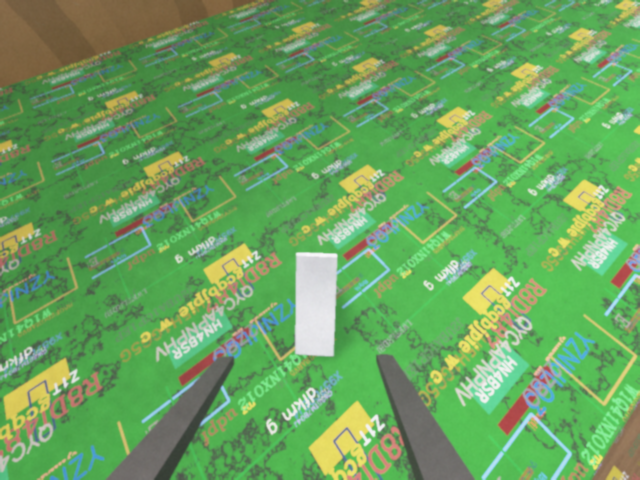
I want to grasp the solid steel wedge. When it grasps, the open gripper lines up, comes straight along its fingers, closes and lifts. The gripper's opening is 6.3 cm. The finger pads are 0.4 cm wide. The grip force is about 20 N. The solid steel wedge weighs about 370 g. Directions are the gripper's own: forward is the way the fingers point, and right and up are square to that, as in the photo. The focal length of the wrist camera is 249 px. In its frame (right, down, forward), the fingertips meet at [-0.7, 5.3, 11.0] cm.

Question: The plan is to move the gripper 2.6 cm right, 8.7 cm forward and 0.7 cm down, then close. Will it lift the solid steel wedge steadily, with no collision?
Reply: No

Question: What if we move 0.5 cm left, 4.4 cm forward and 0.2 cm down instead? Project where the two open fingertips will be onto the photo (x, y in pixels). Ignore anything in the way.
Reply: [251, 320] and [353, 319]

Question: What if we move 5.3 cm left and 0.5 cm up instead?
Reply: [115, 350] and [255, 348]

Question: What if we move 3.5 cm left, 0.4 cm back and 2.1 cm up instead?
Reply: [145, 319] and [294, 317]

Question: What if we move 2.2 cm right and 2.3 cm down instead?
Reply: [285, 406] and [425, 405]
